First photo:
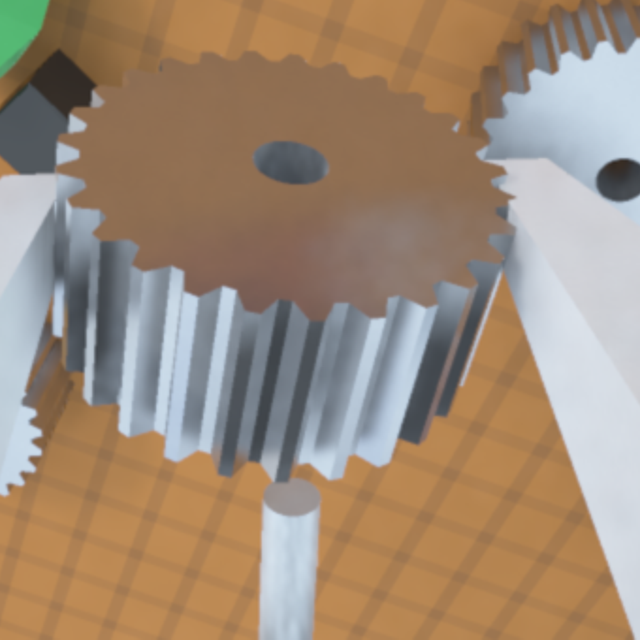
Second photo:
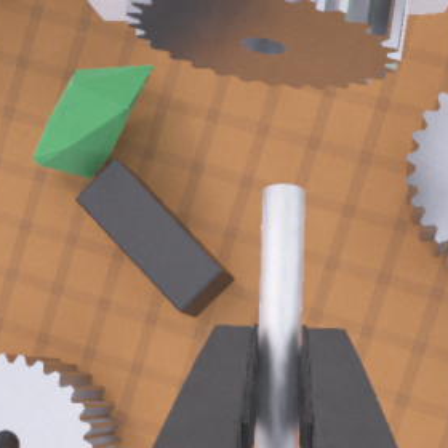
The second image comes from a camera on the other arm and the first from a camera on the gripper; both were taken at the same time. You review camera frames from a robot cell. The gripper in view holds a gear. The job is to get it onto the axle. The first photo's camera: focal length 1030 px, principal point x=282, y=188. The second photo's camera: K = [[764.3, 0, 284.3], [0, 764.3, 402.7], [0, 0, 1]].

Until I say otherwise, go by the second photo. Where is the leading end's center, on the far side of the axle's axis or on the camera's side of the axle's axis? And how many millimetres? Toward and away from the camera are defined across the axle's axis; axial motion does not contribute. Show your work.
The second photo: leading end at x=264, y=46, axle at x=284, y=191
The first photo: leading end at x=263, y=314, axle at x=291, y=496
Let g be the gap along the axis, d the offset away from the second photo's camera, and s the offset to the right in the second photo
s ≈ -4.6 mm
In the second photo it looks 26.9 mm out along the axis: 0.94 g - 0.34 d - 0.01 s = 26.9
In the first photo it looks 22.0 mm out along the axis: 0.76 g + 0.65 d + 0.05 s = 22.0
Solving: g = 28.8 mm, d = 0.6 mm
Final answer: Far side, 0.6 mm
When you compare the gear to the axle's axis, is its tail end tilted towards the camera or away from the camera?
Towards
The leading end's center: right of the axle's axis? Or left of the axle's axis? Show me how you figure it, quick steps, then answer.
Leading end at x=264, y=46, axle at x=284, y=191
Gap along the axis ≈ 28.8 mm
Pushed straight on, it lands at x=259, y=191
Its miss has a component of 24.4 px left
Scale that way ≈ 5.29 px/mm
Offset = 24.4 / 5.29 = 4.6 mm
Final answer: Left
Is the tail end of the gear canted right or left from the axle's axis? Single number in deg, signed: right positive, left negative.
6
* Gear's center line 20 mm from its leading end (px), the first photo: x=286, y=187
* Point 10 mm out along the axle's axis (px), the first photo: x=294, y=437
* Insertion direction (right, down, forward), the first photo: [-0.03, 0.91, 0.40]
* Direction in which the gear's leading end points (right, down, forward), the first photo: [-0.14, 0.81, 0.57]
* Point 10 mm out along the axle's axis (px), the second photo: x=285, y=140
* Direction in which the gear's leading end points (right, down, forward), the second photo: [-0.14, 0.98, 0.12]
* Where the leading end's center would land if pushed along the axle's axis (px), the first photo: x=258, y=494
